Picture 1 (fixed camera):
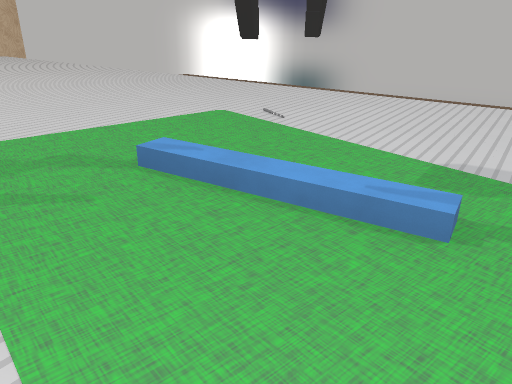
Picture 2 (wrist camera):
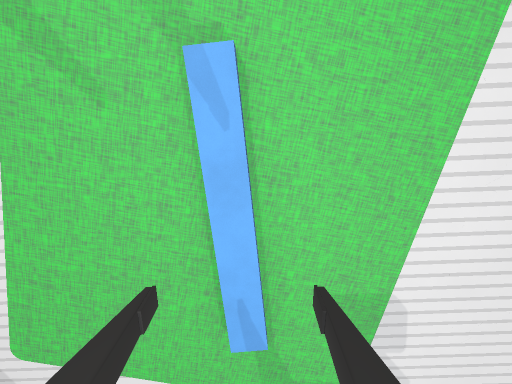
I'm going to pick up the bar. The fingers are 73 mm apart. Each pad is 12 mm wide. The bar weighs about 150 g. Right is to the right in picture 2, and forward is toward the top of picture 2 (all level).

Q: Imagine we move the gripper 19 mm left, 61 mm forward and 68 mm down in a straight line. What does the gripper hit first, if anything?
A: Nothing
